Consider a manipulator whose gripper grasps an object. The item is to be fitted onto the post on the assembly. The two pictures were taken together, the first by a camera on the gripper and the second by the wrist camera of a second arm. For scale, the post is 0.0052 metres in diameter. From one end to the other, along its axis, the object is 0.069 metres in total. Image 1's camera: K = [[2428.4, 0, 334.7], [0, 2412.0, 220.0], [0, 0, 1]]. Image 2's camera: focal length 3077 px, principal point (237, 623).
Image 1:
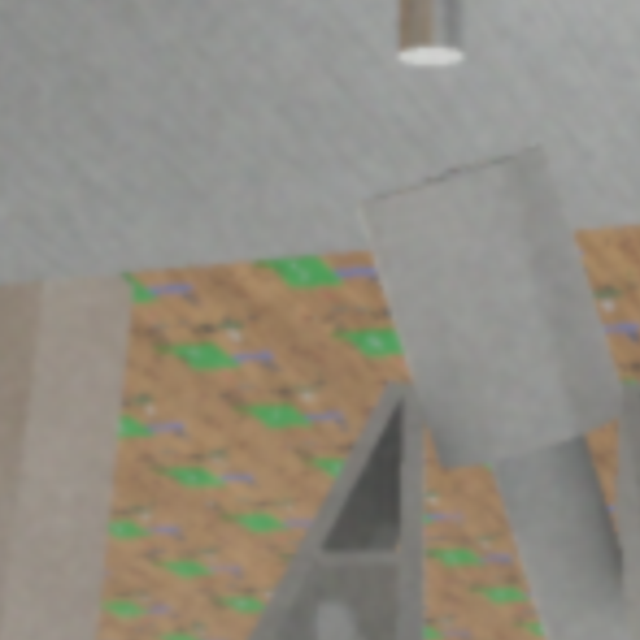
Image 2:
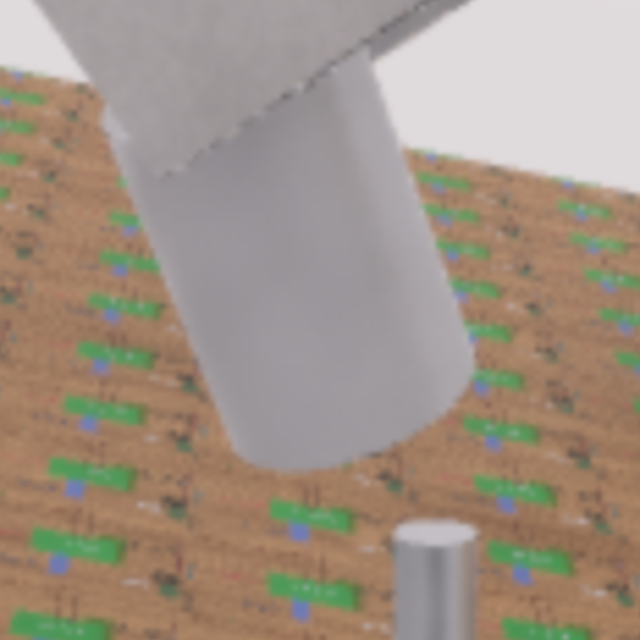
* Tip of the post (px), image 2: (435, 532)
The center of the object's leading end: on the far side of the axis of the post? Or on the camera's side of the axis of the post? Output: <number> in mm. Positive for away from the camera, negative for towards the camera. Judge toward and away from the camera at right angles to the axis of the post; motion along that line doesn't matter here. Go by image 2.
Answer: 0
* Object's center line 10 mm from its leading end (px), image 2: (300, 260)
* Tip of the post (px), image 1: (431, 56)
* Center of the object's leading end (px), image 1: (449, 172)
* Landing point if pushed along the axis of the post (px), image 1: (448, 72)
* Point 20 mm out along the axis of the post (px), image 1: (431, 304)
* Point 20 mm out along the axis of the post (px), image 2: (438, 213)
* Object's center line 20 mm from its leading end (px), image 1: (524, 407)
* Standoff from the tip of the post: 8 mm
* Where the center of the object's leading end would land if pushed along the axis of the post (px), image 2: (353, 531)
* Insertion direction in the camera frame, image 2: [0.01, 0.95, 0.33]
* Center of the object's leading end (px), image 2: (353, 401)
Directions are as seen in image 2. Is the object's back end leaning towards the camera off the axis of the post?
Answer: Yes
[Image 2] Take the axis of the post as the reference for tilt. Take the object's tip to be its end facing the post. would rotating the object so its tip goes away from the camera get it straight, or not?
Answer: no
